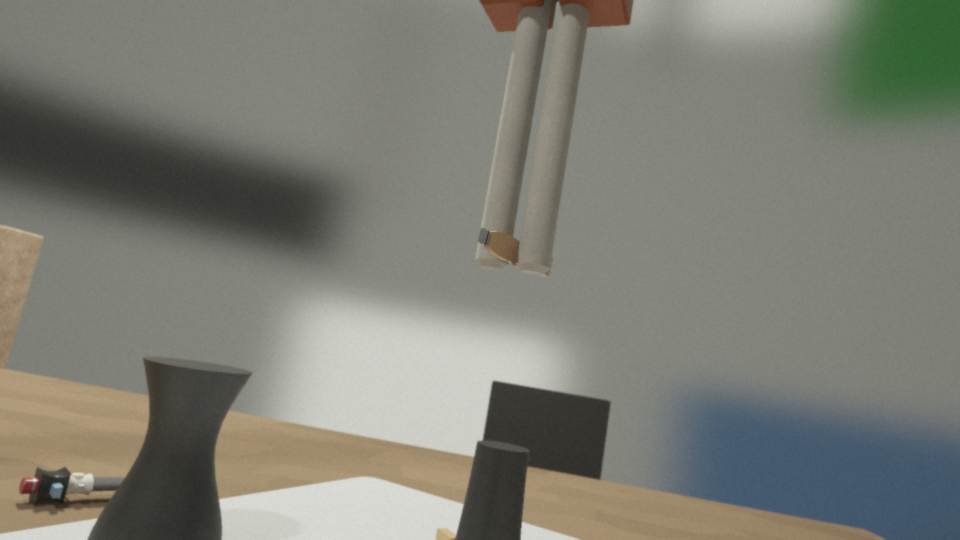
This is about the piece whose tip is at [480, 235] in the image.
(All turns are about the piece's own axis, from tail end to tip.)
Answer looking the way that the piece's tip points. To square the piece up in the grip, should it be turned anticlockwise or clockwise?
Clockwise
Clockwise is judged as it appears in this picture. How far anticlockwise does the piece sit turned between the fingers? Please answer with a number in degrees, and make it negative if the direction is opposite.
-6
